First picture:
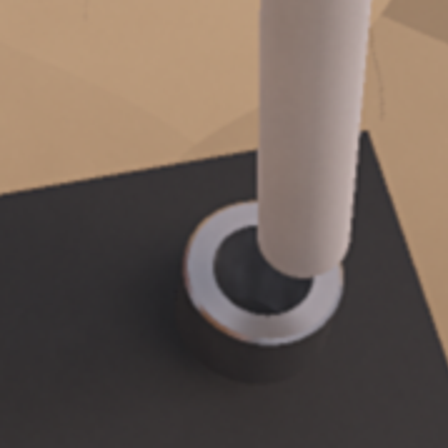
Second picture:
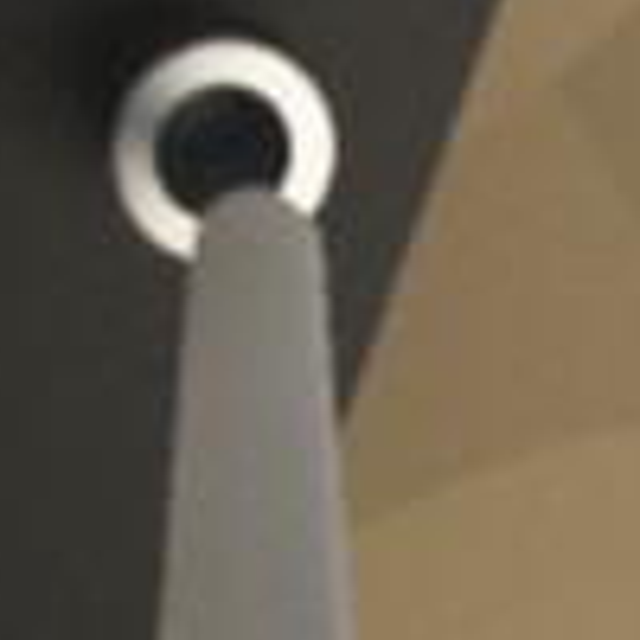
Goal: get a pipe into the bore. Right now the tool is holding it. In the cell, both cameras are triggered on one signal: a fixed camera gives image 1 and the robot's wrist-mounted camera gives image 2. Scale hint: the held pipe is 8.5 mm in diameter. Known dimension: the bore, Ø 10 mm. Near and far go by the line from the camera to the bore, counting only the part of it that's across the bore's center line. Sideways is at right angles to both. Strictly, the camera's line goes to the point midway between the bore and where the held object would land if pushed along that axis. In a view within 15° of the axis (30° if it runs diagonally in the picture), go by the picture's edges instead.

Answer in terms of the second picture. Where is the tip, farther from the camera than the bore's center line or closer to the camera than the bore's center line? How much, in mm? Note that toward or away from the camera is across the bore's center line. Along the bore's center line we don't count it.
Farther, 3.1 mm

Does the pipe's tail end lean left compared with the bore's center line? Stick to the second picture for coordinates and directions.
Yes

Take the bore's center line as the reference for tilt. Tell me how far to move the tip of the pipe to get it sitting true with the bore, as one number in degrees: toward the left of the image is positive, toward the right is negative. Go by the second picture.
7.7°
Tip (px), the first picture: [303, 235]
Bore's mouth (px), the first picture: [263, 269]
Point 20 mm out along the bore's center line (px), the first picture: [289, 173]
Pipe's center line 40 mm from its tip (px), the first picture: [312, 47]
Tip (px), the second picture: [255, 253]
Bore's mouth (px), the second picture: [224, 153]
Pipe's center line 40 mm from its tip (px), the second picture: [255, 510]
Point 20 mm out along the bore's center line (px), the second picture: [267, 240]
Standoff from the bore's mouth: 12.3 mm
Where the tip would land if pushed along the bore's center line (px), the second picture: [230, 198]
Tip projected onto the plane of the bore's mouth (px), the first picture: [286, 292]

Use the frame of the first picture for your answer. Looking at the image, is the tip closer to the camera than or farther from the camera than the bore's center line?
Closer

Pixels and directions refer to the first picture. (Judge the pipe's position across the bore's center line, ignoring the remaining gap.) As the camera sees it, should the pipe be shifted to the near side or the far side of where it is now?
the far side

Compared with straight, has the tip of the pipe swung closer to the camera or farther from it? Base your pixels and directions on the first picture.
farther

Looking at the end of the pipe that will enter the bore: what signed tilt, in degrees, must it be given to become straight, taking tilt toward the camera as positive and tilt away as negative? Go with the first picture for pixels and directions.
6.7°

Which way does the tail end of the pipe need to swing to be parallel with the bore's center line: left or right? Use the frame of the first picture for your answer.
Right

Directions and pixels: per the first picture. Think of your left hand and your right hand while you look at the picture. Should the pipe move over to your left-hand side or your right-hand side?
It should move over to the left-hand side.
